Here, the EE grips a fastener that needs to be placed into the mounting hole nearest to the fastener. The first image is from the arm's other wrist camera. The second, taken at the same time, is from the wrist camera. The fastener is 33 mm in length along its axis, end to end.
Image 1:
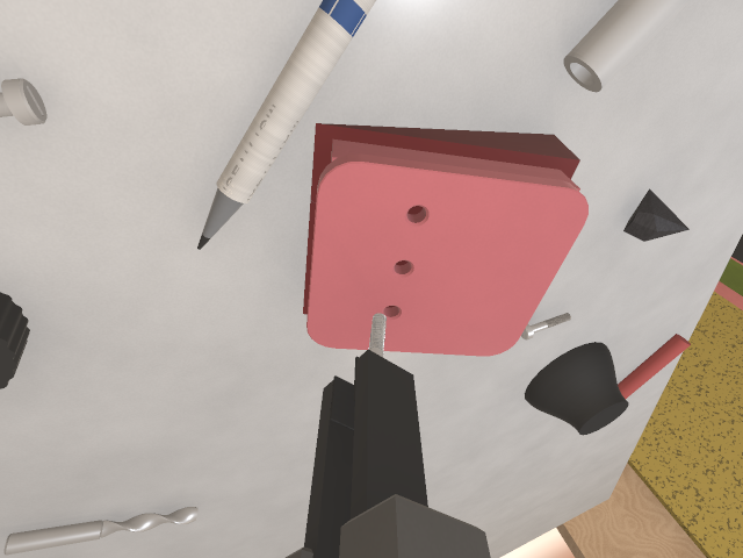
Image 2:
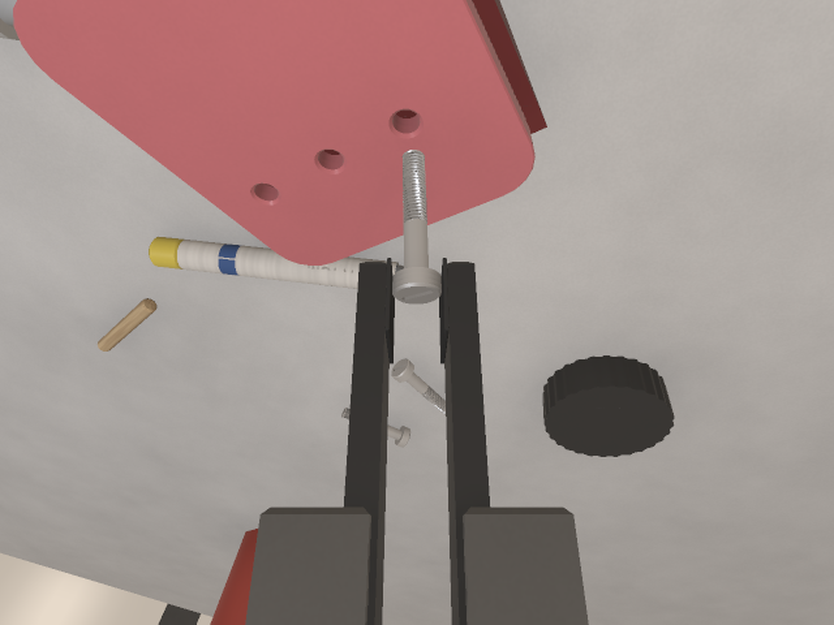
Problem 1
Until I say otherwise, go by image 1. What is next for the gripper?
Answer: Swing the fastener's back end 8° right and 6° away from the camera, pivoting on its tip. Move the fastener 4.6 mm right and 2.5 mm away from the camera. Then push it straight in.
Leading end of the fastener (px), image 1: [379, 318]
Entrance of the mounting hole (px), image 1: [391, 312]
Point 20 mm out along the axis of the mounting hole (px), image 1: [398, 355]
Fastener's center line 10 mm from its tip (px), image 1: [377, 337]
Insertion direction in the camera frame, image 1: [-0.07, -0.63, 0.77]
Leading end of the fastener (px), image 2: [413, 156]
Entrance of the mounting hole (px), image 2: [406, 124]
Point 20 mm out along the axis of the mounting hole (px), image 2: [404, 191]
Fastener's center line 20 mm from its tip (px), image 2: [415, 236]
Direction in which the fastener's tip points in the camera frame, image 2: [-0.02, -0.93, 0.38]
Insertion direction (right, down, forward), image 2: [0.00, -0.85, 0.53]
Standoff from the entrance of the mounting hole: 4.4 mm
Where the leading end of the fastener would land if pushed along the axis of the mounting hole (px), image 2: [413, 143]
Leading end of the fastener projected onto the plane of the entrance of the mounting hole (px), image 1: [378, 309]
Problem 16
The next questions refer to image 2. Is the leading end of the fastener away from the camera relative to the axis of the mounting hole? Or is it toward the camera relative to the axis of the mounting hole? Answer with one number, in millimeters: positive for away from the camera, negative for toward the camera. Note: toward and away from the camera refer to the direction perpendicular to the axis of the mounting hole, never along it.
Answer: 4.9
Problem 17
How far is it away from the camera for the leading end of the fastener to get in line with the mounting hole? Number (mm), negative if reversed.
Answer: -4.9
